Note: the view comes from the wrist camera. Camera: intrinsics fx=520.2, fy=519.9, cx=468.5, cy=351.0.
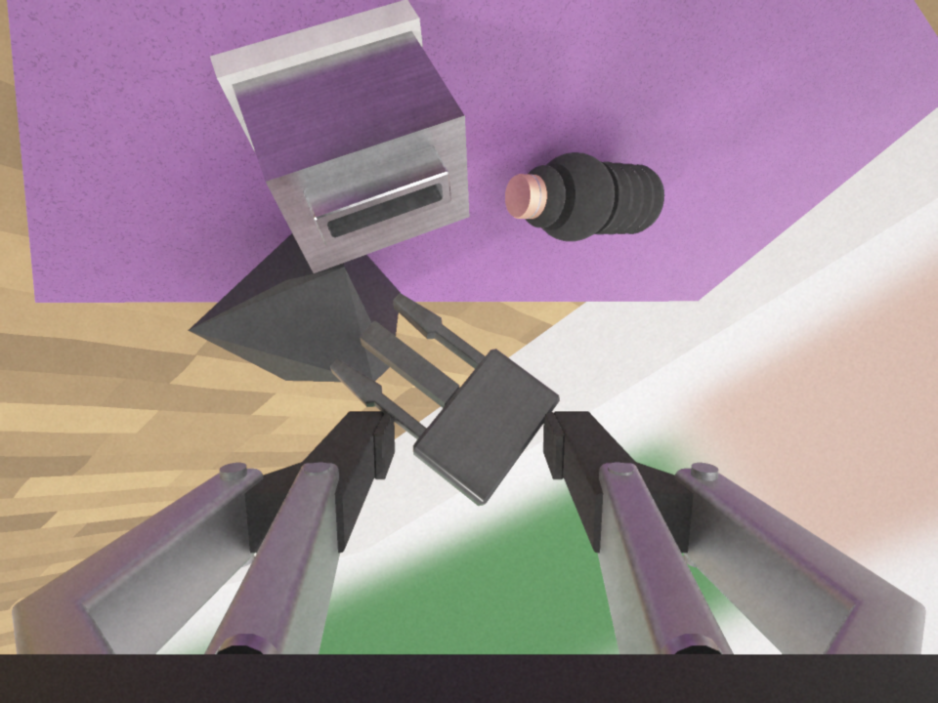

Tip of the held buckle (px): [367, 332]
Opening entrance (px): [386, 210]
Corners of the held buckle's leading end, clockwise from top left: [400, 292], [400, 301], [332, 373], [329, 366]
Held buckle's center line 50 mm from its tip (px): [514, 445]
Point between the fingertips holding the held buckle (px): [468, 431]
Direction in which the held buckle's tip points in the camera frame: [-0.79, -0.59, 0.14]
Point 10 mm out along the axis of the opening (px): [399, 237]
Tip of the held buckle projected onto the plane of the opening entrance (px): [341, 266]
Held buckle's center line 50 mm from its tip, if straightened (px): [435, 504]
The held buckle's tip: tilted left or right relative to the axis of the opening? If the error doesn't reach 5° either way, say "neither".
Left
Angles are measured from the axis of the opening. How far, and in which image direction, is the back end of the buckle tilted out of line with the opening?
28° to the right
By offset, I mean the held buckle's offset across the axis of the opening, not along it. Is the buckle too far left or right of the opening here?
left
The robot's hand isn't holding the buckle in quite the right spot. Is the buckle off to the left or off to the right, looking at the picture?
It's off to the left.
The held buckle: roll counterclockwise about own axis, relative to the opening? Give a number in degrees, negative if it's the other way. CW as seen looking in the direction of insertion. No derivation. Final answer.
-3
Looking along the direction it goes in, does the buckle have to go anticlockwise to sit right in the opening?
Yes
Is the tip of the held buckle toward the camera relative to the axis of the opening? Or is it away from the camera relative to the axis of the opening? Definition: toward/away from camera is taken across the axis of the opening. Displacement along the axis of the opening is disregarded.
Away
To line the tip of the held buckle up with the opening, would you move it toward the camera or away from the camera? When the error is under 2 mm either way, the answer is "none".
Toward
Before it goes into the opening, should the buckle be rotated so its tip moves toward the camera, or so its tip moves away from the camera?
It should be rotated so its tip moves away from the camera.
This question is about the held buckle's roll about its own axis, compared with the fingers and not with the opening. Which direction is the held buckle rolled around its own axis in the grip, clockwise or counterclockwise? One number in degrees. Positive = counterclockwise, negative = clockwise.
-10
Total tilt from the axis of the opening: 31°
